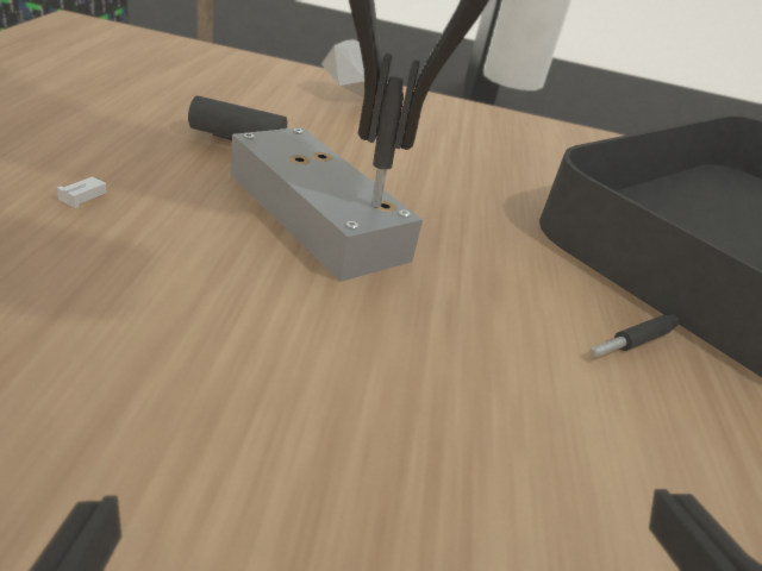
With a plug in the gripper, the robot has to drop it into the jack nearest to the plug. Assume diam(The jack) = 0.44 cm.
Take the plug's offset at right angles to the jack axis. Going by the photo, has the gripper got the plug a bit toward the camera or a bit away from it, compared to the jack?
A bit toward the camera, 2.0 mm.
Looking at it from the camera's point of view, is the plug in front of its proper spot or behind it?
front
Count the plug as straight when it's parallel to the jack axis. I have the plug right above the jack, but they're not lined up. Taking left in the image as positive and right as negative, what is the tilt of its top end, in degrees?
2°
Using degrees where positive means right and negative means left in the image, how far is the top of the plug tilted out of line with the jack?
-2°
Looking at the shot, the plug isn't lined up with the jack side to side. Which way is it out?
Left
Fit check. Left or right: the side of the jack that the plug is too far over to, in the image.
Left
